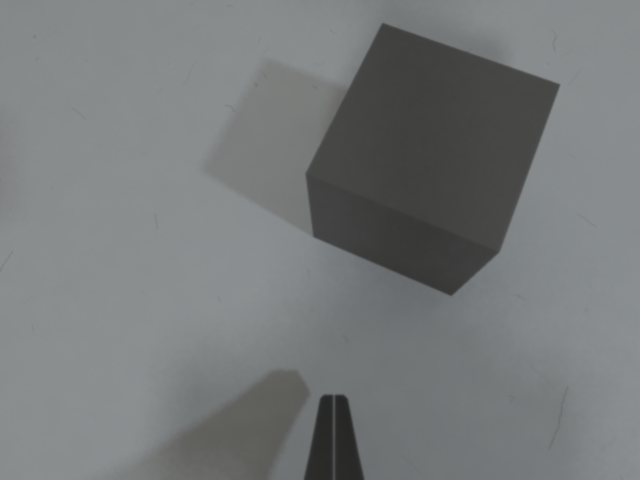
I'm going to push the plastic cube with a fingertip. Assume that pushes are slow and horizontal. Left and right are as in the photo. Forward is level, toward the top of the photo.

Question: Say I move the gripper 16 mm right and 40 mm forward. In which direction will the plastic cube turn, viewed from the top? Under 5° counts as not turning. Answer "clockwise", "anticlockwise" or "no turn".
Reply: no turn

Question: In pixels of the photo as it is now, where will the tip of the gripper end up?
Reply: (396, 233)

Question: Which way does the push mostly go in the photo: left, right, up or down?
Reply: up

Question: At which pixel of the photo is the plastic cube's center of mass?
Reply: (419, 171)

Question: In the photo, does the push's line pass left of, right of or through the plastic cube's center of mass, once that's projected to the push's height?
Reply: Through it
